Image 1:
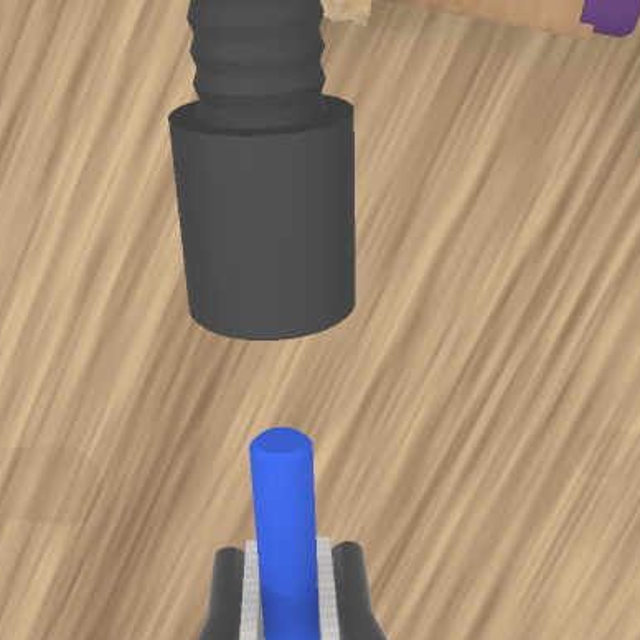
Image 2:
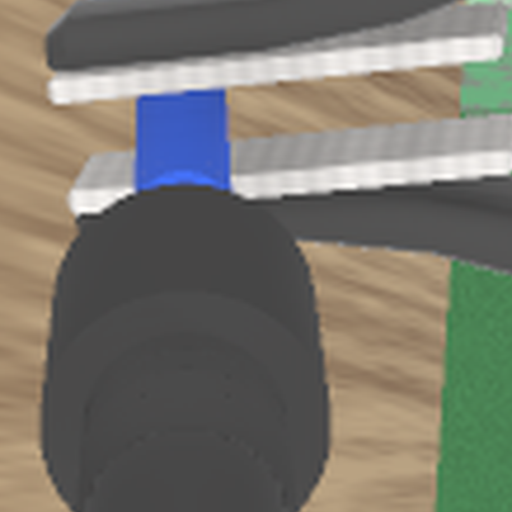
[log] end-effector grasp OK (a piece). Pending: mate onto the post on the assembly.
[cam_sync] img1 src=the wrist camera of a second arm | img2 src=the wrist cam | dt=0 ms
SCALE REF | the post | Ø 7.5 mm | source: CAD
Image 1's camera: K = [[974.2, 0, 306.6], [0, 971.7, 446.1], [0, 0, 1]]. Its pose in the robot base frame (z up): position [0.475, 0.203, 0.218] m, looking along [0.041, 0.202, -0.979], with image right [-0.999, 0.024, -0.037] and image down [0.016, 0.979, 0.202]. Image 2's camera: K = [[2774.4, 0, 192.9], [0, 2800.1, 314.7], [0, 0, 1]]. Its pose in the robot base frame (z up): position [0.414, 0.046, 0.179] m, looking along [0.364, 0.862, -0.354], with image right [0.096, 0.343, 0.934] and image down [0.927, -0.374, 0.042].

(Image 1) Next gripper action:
It's lined up and straight, so slide it straight on.

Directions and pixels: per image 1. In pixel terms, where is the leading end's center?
(272, 305)

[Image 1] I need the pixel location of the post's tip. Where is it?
(280, 440)

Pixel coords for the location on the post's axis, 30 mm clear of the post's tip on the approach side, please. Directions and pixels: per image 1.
(265, 187)

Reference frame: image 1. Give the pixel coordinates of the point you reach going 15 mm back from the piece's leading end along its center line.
(264, 166)

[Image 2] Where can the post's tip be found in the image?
(183, 222)

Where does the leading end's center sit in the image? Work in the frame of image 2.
(184, 307)

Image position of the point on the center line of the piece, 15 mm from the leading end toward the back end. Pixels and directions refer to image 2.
(185, 394)

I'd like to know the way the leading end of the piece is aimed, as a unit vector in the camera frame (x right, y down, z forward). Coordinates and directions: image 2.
[-0.01, -0.36, 0.93]

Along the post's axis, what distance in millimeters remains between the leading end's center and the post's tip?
17 mm

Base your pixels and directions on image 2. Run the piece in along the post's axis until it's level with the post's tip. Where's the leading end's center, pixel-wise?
(183, 222)

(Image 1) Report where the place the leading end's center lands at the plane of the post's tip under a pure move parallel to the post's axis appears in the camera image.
(280, 440)
